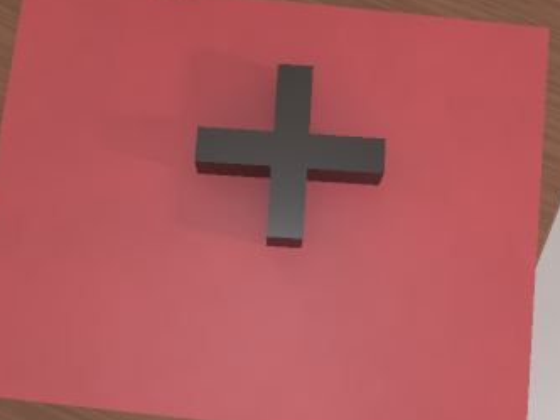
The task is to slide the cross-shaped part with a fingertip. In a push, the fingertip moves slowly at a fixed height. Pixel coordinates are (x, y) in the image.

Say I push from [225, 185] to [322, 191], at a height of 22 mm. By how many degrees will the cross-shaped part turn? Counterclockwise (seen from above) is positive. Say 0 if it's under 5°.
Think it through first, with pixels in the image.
In the image, it goes mostly right.
The center of mass is at [289, 156].
The push's line passes below the center of mass.
Pushing right, below the center of mass, turns it counterclockwise.
Answer: 32
